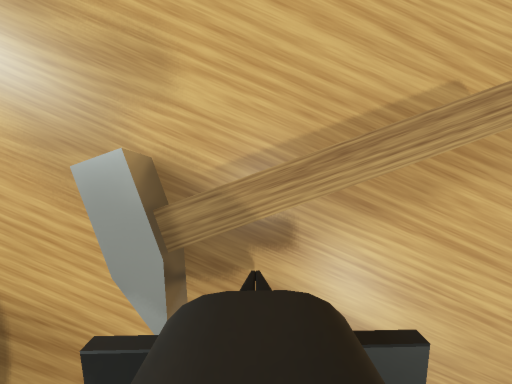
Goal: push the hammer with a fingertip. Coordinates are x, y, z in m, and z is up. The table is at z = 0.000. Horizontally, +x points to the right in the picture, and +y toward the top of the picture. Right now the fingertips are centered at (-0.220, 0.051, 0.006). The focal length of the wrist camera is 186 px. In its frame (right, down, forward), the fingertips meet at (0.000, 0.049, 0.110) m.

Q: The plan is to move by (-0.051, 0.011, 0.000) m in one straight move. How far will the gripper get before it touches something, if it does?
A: About 0.037 m

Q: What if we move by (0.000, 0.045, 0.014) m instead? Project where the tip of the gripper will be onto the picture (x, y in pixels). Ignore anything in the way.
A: (255, 200)

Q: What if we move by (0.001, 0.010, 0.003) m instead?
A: (257, 259)
